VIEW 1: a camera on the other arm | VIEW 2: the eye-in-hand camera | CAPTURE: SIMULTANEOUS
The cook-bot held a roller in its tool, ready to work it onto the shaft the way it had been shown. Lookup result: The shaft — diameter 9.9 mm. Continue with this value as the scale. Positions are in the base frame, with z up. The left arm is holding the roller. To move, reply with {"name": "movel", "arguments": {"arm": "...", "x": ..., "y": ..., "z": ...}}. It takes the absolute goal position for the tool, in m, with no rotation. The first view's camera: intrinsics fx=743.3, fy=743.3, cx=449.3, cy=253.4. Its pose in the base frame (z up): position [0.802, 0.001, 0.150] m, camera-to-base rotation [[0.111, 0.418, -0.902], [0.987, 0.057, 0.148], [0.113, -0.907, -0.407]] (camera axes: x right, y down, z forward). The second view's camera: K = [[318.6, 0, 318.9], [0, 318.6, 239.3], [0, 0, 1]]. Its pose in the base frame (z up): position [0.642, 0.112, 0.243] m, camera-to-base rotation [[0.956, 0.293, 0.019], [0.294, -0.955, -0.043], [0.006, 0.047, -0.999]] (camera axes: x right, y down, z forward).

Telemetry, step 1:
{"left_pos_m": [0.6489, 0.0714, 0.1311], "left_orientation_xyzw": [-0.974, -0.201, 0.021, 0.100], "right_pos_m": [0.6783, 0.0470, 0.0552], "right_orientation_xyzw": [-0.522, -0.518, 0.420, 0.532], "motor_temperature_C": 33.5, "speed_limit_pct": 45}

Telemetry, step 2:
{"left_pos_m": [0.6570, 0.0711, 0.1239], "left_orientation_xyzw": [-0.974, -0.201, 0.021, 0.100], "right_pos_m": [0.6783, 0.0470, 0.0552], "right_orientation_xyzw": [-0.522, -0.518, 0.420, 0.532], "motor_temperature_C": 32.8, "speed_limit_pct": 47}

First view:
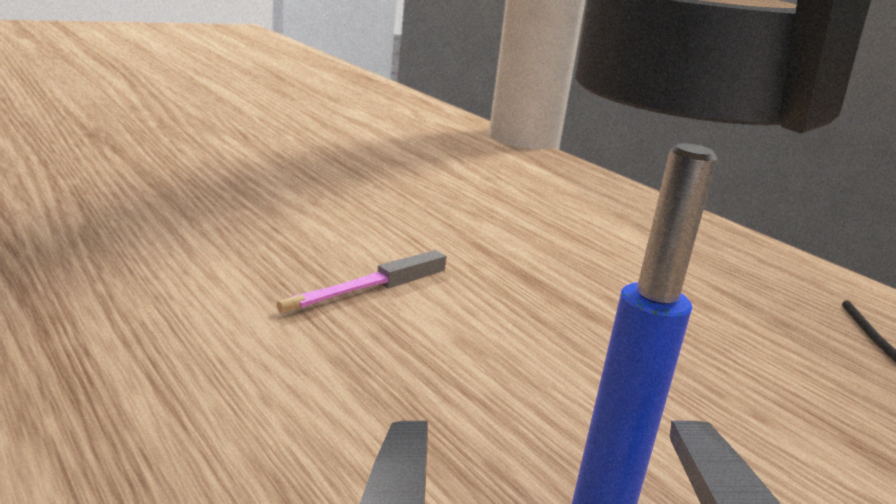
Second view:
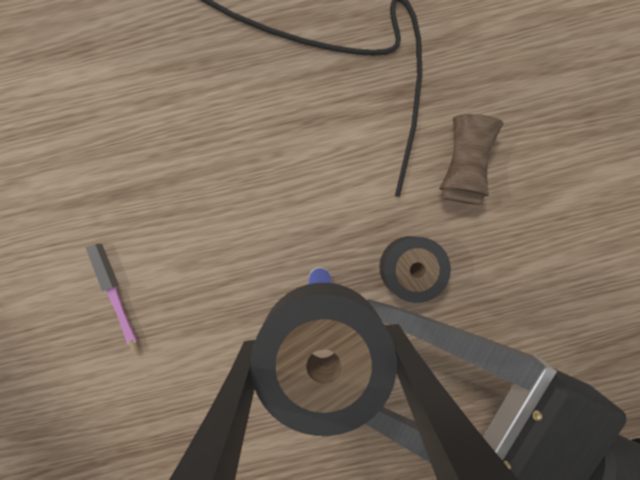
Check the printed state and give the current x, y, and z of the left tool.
[0.6570, 0.0711, 0.1239]
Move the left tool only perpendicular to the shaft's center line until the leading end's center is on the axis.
{"name": "movel", "arguments": {"arm": "left", "x": 0.6554, "y": 0.0756, "z": 0.1239}}
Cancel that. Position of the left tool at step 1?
[0.6489, 0.0714, 0.1311]
